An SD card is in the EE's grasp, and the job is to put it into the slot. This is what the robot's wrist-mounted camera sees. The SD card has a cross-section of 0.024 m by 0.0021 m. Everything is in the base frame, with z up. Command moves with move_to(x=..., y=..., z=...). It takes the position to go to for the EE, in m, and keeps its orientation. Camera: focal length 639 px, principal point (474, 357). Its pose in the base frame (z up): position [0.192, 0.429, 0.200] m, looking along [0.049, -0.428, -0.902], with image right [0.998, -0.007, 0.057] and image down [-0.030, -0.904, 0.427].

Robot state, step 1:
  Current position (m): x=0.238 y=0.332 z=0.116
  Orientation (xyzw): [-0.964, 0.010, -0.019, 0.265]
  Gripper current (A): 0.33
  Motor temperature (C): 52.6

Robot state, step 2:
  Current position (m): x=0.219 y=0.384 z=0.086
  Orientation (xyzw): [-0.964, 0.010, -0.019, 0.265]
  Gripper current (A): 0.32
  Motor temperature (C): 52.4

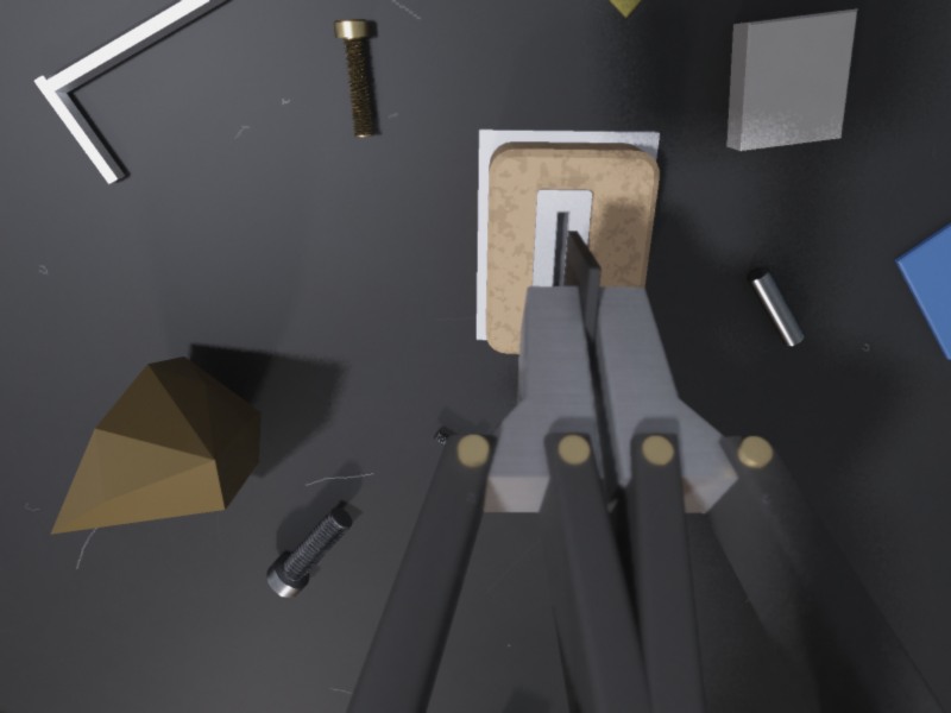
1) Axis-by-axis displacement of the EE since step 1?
x=-0.019 y=0.052 z=-0.030
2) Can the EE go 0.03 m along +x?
move_to(x=0.249, y=0.384, z=0.086)
